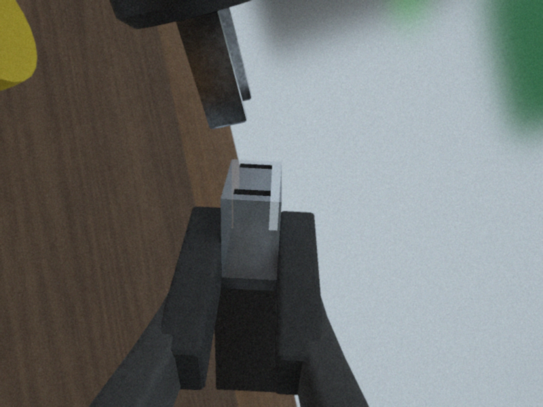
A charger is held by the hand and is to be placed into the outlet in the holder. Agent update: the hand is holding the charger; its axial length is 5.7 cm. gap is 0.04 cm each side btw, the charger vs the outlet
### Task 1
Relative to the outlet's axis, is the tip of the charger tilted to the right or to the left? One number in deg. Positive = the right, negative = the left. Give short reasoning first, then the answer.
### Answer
Tip at (232, 112)
10 mm back along its center line: (216, 56)
If it were straight, that would be at (233, 54)
The difference has a component of 16.1 px to the left
At about 6.0 px/mm, that's 16.1 / 6.0 = 2.7 mm
Its tail end leans asin(2.7 / 10) = 16° that way, so its tip points to the right
So: +16

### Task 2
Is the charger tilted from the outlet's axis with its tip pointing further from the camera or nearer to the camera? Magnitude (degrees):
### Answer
1 deg further

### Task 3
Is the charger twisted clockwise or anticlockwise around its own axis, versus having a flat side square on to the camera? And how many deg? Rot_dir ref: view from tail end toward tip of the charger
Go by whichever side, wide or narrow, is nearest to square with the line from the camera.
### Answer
11 deg clockwise

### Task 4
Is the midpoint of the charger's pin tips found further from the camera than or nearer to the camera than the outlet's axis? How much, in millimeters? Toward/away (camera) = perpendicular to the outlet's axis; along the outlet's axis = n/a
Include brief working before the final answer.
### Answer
Tip at (232, 112), outlet at (254, 178)
Gap along the axis ≈ 14.8 mm
Pushed straight in, it lands at (232, 186)
Its miss has a component of 8.4 px nearer to the camera
Scale that way ≈ 2.16 px/mm
Offset = 8.4 / 2.16 = 3.9 mm
So: 3.9 mm nearer

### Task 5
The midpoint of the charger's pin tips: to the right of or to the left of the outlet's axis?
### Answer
Left

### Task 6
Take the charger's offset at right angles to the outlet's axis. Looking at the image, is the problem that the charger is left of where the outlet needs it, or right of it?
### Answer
It's left of it.

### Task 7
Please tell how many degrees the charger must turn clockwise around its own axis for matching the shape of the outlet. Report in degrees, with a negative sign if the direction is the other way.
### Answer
0
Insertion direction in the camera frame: [-0.05, 0.88, 0.48]
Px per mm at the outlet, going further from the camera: 2.1
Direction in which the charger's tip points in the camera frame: [0.22, 0.84, 0.50]
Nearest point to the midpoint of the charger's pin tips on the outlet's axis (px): (256, 107)
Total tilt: 16 deg
